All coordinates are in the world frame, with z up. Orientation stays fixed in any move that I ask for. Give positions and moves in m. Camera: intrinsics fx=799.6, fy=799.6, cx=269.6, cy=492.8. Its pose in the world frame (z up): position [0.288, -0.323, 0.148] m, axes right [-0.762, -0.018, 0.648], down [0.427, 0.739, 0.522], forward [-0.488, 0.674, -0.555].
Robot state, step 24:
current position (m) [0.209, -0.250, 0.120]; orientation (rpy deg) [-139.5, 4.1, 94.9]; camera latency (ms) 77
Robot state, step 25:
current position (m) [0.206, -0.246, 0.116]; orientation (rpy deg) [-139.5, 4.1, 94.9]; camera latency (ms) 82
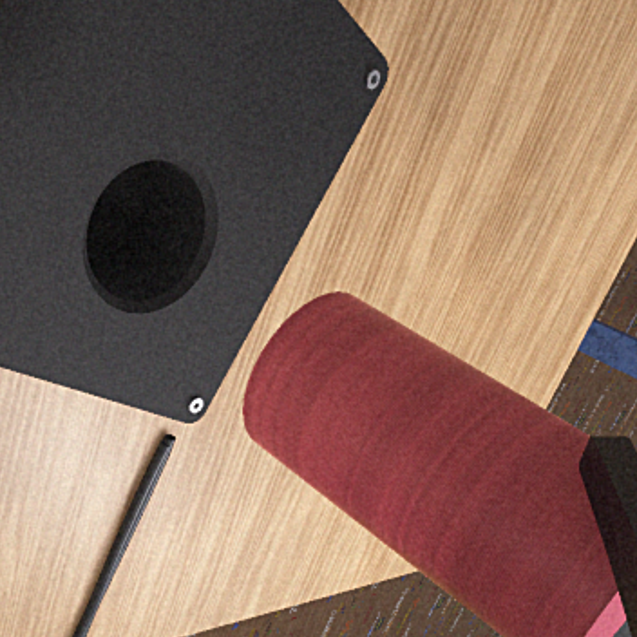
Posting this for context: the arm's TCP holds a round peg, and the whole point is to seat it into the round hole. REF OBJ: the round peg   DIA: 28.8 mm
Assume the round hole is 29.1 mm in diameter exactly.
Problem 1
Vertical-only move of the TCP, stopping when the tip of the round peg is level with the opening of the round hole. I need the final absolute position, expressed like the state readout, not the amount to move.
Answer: [0.206, -0.246, 0.062]

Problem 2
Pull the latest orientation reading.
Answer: [-139.5, 4.1, 94.9]

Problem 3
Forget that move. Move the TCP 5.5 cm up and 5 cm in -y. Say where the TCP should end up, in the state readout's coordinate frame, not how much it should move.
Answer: [0.206, -0.296, 0.171]

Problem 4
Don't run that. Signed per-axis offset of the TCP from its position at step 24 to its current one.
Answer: [-0.003, 0.004, -0.004]
